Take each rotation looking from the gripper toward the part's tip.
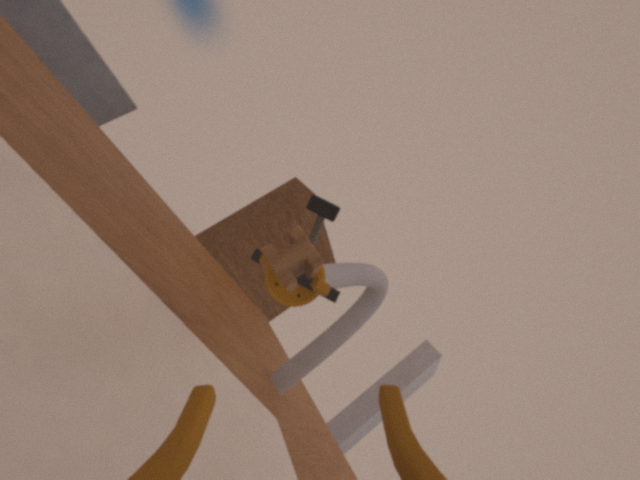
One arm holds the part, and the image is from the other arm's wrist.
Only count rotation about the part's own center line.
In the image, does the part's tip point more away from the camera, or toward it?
toward
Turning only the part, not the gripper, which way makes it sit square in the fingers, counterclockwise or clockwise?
clockwise
